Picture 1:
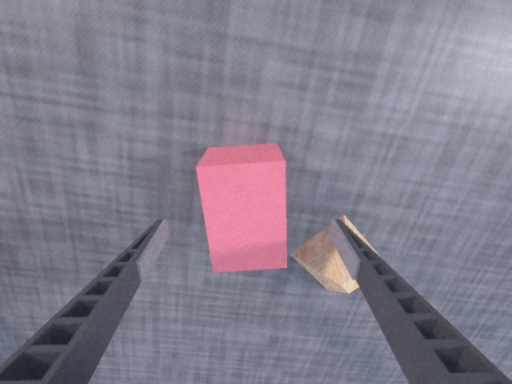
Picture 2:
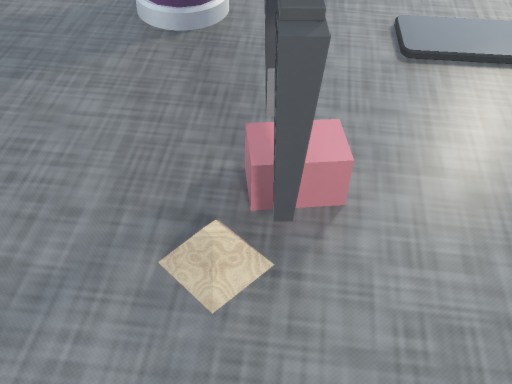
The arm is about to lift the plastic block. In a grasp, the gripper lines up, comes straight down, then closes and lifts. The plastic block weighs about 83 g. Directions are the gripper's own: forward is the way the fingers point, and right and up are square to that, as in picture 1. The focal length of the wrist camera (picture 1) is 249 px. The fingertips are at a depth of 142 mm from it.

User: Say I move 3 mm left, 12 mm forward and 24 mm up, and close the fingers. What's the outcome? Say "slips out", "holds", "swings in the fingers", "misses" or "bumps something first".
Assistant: holds

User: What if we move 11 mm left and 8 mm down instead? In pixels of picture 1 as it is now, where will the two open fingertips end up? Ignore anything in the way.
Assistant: (150, 239) and (308, 238)

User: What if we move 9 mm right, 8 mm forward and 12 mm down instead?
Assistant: (190, 237) and (338, 236)

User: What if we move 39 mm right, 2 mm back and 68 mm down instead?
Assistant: (238, 316) and (374, 315)

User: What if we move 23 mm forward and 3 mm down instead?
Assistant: (179, 212) and (318, 212)

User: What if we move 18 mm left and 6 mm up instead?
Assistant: (133, 218) and (299, 218)

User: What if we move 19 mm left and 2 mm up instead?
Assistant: (133, 224) and (296, 224)

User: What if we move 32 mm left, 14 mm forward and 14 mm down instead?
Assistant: (126, 235) and (271, 235)
